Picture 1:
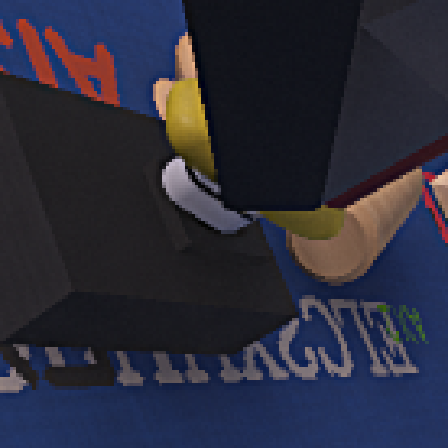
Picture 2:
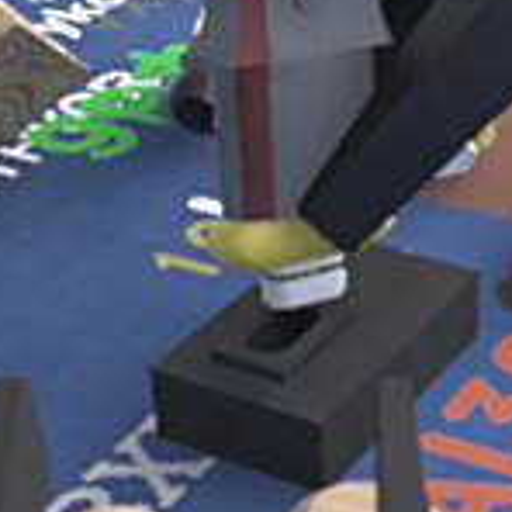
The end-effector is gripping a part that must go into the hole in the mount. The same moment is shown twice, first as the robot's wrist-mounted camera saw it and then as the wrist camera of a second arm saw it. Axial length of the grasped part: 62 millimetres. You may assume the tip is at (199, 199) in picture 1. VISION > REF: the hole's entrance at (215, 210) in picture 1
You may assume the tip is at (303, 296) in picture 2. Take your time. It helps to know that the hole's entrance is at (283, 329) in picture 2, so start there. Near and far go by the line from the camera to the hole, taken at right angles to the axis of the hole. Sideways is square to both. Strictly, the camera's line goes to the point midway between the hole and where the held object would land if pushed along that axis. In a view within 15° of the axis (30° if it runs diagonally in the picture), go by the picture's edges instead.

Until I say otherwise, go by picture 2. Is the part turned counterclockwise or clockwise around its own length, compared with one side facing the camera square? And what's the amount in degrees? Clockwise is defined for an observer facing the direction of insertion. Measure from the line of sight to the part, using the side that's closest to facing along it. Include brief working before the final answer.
Across its tip, its midline runs from (268, 304) to (338, 287)
Square to the camera, that would run from (262, 297) to (344, 294)
So it's rolled about 30° counterclockwise
Answer: 30 deg counterclockwise
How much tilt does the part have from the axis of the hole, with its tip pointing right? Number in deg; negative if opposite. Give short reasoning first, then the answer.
Tip at (303, 296)
30 mm back along its center line: (296, 128)
If it were straight, that would be at (297, 139)
The difference has a component of 0.1 px left
At about 6.01 px/mm, that's 0.1 / 6.01 = 0.0 mm
Its rear end leans asin(0.0 / 30) = 0° that way
Answer: 0
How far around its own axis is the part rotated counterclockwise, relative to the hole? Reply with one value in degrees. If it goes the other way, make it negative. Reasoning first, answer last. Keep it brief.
Across its tip, its midline runs from (268, 304) to (338, 287)
Matched to the hole, that would run from (281, 309) to (325, 283)
So it's rolled about 27° clockwise
Answer: -27
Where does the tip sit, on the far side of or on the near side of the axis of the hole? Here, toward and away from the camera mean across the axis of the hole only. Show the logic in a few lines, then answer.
Picture 2: tip at (303, 296), hole at (283, 329)
Picture 1: tip at (199, 199), hole at (215, 210)
Let g be the gap along the axis, d the offset away from picture 2's camera, and s the offset to the right in picture 2
s ≈ 3.8 mm
In picture 2 it looks 5.6 mm out along the axis: 0.85 g + 0.52 d = 5.6
In picture 1 it looks -1.2 mm out along the axis: 0.9 g - 0.42 d - 0.07 s = -1.2
Solving: g = 2.3 mm, d = 7.1 mm
Answer: far side
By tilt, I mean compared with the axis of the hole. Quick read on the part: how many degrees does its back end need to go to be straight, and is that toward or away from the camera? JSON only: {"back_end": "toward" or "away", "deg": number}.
{"back_end": "toward", "deg": 10}
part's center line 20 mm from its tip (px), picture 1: (299, 136)
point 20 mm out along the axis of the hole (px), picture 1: (318, 142)
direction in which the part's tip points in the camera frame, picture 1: [-0.73, 0.33, 0.60]
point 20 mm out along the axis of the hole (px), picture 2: (278, 226)
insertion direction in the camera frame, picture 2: [0.02, 0.82, 0.57]
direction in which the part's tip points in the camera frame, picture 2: [0.03, 0.90, 0.43]
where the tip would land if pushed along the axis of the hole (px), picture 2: (304, 307)
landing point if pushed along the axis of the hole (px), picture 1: (187, 207)
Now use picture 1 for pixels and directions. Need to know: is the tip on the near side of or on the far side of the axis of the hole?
near side
